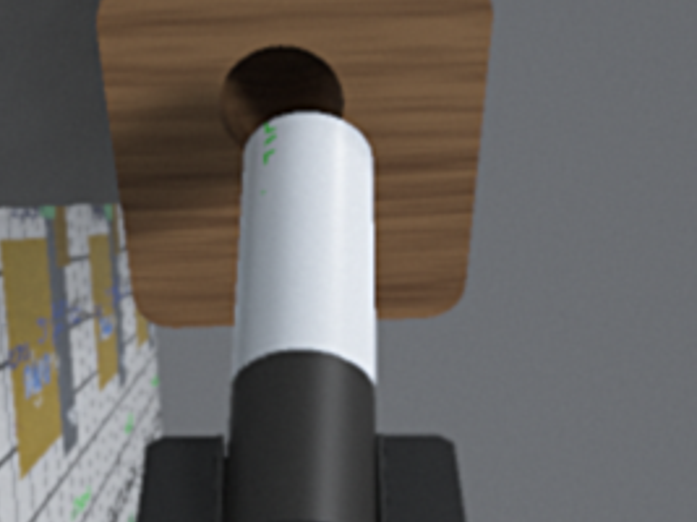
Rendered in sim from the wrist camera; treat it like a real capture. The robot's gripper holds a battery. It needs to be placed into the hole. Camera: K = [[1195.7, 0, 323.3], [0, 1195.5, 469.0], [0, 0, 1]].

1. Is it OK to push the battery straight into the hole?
Not yet. Tilt the battery's back end 6° right and 16° to the near side, pivoting on its leading end. Move the battery 2.3 mm left and 1.9 mm to the near side. Then guide it straight in.
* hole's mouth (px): [281, 105]
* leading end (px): [307, 159]
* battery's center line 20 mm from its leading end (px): [304, 300]
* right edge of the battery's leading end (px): [371, 156]

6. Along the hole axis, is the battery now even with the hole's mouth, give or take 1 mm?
no
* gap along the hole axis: 9.4 mm
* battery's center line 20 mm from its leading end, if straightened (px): [320, 259]
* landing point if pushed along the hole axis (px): [303, 119]
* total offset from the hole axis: 3.0 mm
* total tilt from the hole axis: 17°
